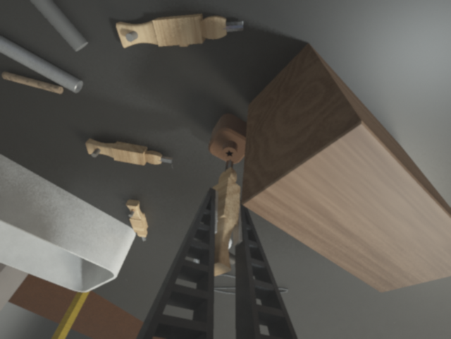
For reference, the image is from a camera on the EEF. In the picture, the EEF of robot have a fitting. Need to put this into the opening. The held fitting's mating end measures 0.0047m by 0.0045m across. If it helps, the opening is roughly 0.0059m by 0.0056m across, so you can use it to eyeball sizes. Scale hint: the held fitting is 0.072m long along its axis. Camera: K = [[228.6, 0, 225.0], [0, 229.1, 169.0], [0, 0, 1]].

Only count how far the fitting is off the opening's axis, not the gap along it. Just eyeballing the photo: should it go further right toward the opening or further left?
It should go further left.
